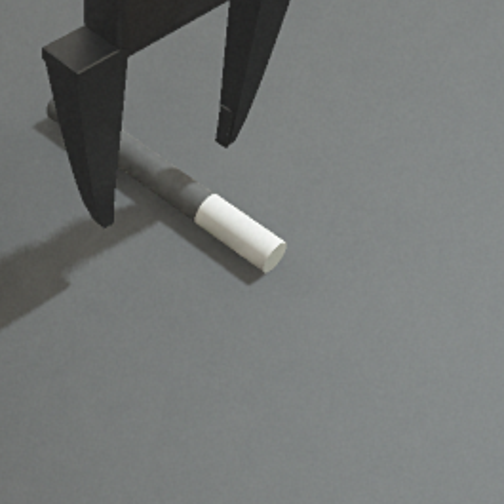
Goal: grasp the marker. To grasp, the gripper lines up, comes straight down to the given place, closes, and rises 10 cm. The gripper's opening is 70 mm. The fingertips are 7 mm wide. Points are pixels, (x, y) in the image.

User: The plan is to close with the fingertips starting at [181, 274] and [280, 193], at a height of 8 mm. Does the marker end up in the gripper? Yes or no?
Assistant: Yes
